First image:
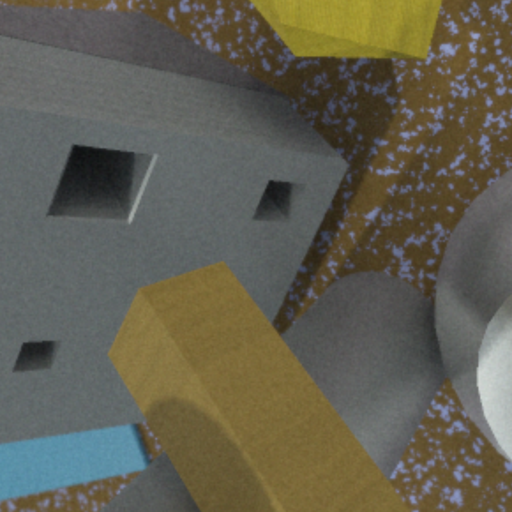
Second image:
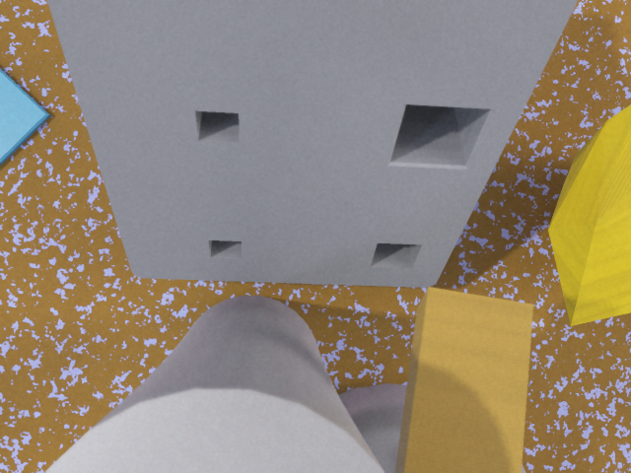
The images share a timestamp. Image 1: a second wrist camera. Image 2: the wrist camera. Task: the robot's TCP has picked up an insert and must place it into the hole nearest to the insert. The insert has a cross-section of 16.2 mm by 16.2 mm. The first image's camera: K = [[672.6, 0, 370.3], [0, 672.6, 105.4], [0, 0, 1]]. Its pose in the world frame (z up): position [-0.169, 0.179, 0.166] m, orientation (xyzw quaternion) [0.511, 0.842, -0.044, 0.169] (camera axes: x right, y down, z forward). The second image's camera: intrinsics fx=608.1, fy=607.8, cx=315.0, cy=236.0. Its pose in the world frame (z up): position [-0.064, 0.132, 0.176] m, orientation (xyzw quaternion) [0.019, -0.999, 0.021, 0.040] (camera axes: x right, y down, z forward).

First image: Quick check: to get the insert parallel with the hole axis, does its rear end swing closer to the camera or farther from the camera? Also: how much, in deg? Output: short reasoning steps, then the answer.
If it were straight, the insert would be seen about 47° from end-on
It's seen about 66° from end-on
Its rear end leans 66 - 47 = 19° farther from the camera, so its tip points closer to the camera
Answer: Closer, 19 deg
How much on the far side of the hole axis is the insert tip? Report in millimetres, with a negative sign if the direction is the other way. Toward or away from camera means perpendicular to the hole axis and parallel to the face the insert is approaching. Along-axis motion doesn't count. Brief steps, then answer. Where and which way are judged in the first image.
The first image: tip at [167, 306], hole at [103, 186]
The second image: tip at [470, 307], hole at [438, 139]
Let g be the gap along the axis, d the offset away from the first image's camera, and s the offset to the right in the first image
s ≈ 0.8 mm
In the first image it looks 22.5 mm out along the axis: 0.6 g + 0.8 d = 22.5
In the second image it looks 0.6 mm across the axis (right is positive): -0.96 d + 0.29 s = 0.6
Solving: g = 38.0 mm, d = -0.4 mm
Answer: -0.4
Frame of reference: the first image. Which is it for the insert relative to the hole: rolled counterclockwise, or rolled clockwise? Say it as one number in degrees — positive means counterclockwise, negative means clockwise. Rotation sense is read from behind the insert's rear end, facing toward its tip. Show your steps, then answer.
Across its tip, its midline runs from [122, 322] to [206, 292]
Matched to the hole, that would run from [124, 318] to [204, 295]
So it's rolled about 6° counterclockwise
Answer: +6
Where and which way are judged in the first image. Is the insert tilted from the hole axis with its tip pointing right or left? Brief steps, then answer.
Tip at [167, 306]
30 mm back along its center line: [271, 462]
If it were straight, that would be at [240, 455]
The difference has a component of 26.3 px right
At about 7.74 px/mm, that's 26.3 / 7.74 = 3.4 mm
Its rear end leans asin(3.4 / 30) = 7° that way, so its tip points left
Answer: Left
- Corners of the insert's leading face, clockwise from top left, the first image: [139, 288], [223, 260], [190, 321], [107, 354]
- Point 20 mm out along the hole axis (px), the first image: [131, 244]
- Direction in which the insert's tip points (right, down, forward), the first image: [-0.64, -0.63, 0.44]
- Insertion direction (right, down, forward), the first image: [-0.54, -0.45, 0.71]
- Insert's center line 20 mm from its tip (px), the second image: [457, 429]
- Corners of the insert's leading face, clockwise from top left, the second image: [428, 286], [533, 304], [507, 324], [417, 309]
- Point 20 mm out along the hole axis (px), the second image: [451, 218]
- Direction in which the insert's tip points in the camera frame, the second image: [0.18, -0.93, 0.32]
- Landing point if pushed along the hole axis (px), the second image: [441, 140]
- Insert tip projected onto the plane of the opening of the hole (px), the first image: [106, 183]
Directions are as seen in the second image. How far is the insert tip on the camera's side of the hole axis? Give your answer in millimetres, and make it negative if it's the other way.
-0.7
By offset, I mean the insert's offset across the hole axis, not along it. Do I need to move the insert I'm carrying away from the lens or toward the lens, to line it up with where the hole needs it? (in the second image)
I need to move it toward the lens.
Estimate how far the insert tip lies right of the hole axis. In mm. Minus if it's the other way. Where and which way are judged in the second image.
+0.6
